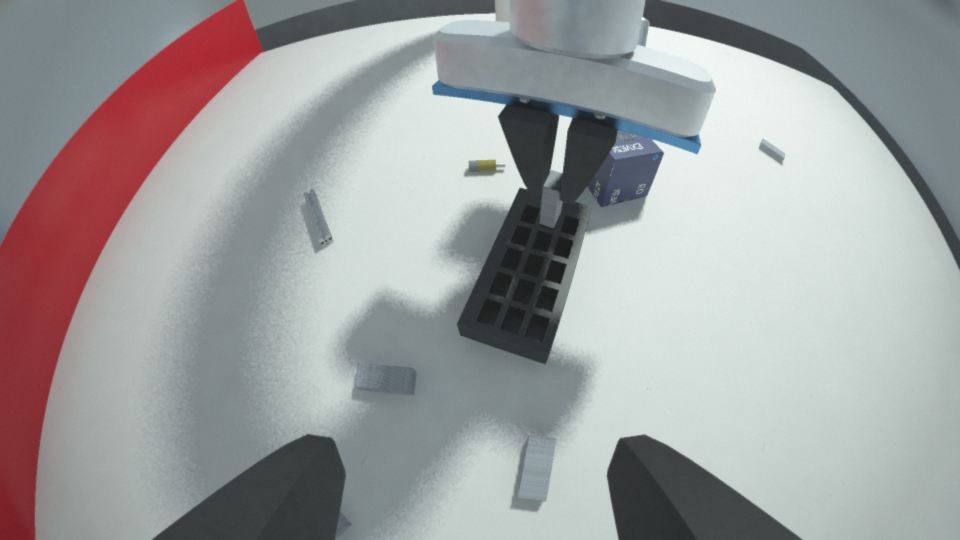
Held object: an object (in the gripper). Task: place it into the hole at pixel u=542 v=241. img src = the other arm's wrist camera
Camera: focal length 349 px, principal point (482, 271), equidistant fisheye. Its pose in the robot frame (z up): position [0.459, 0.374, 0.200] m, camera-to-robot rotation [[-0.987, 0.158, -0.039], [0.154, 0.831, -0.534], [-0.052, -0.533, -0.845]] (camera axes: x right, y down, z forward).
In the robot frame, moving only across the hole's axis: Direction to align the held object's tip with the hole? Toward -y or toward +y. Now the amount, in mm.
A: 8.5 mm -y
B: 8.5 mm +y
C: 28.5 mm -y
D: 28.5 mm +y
B
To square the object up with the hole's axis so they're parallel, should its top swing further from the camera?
yes
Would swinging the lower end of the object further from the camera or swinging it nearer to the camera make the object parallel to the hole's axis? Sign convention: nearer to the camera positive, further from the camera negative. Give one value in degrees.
4
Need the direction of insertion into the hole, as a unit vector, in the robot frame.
[0.00, 0.00, -1.00]
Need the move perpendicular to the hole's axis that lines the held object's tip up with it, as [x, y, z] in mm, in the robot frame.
[6.5, 8.5, 0.0]
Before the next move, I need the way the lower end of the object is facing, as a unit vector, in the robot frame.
[-0.04, -0.06, -1.00]
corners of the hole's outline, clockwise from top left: (538, 230), (553, 234), (546, 252), (531, 248)
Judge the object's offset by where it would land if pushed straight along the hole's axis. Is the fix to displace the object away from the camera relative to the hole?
No
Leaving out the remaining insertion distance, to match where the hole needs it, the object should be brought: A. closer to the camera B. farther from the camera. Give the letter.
A
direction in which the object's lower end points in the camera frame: [0.08, 0.48, 0.87]
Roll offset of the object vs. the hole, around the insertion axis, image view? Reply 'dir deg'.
cw 5
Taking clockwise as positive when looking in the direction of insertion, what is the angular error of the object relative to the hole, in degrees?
5°
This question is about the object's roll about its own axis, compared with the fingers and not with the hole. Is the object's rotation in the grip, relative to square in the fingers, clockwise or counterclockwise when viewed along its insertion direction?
Clockwise
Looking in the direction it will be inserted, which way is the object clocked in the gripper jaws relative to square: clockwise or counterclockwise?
Clockwise
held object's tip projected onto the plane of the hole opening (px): (548, 230)
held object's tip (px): (550, 217)
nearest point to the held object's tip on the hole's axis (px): (544, 229)
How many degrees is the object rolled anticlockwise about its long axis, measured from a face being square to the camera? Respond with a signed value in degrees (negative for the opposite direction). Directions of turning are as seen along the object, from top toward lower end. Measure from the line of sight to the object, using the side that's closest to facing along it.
-14
